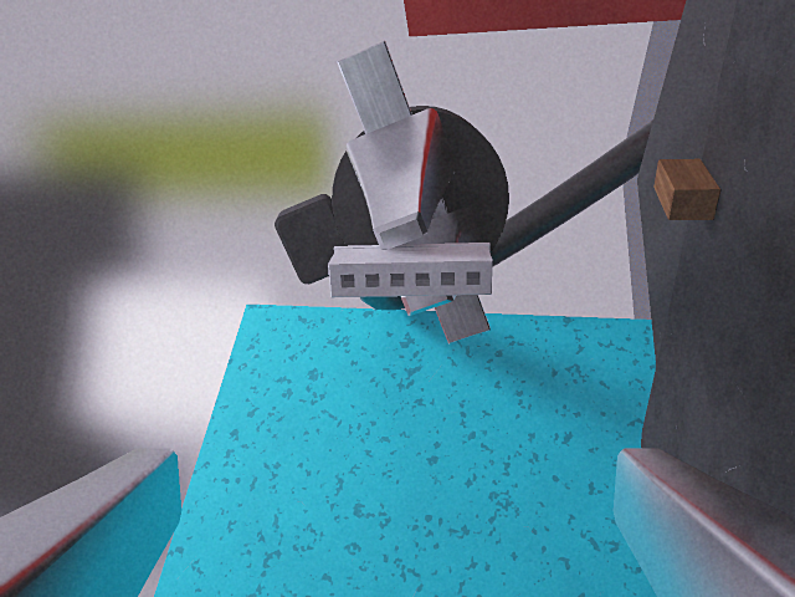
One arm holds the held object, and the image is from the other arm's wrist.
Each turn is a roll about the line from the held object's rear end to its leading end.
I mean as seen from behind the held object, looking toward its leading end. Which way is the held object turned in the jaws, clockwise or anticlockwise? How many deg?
Anticlockwise, 19 degrees
